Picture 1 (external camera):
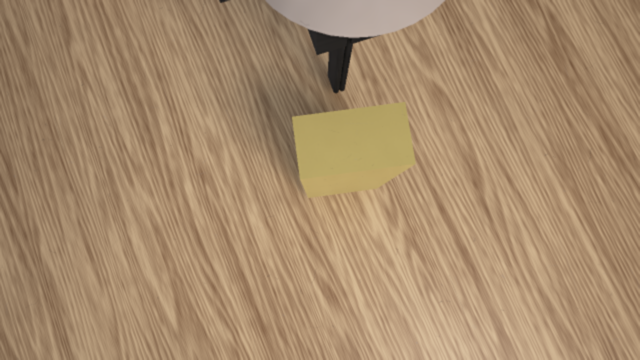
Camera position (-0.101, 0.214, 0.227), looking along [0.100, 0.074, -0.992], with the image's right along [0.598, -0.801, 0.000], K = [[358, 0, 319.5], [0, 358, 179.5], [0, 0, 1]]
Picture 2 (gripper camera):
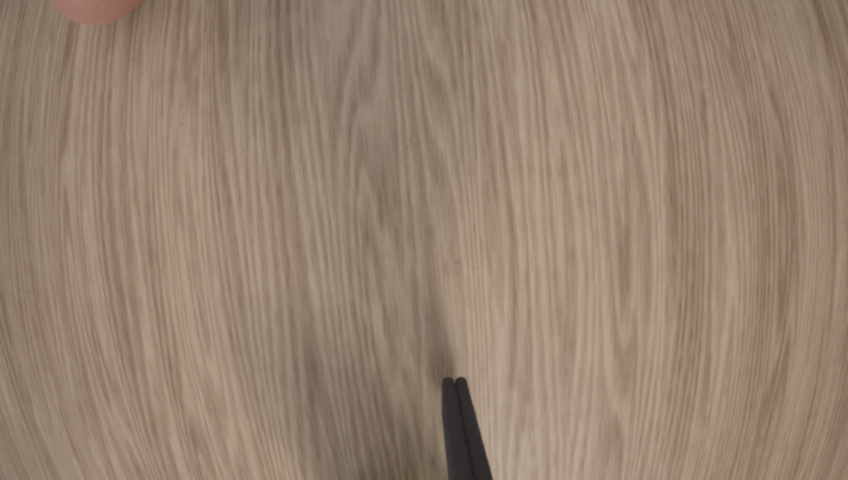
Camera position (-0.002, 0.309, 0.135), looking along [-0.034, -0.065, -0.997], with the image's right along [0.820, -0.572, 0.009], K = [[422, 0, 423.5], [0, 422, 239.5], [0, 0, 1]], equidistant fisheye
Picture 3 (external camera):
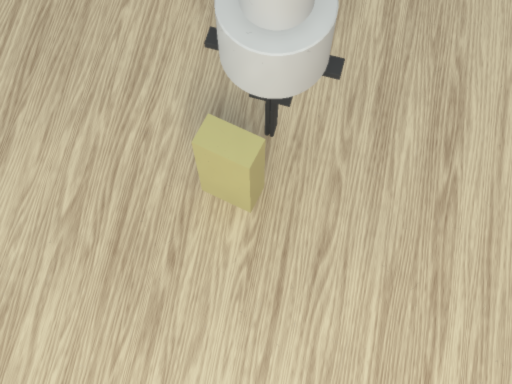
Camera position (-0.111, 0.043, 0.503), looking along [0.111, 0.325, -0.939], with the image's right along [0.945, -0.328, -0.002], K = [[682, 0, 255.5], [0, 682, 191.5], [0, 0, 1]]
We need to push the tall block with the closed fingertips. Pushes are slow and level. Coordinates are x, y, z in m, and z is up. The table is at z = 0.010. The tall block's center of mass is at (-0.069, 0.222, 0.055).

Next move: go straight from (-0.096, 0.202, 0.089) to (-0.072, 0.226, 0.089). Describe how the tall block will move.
It starts to tip over.
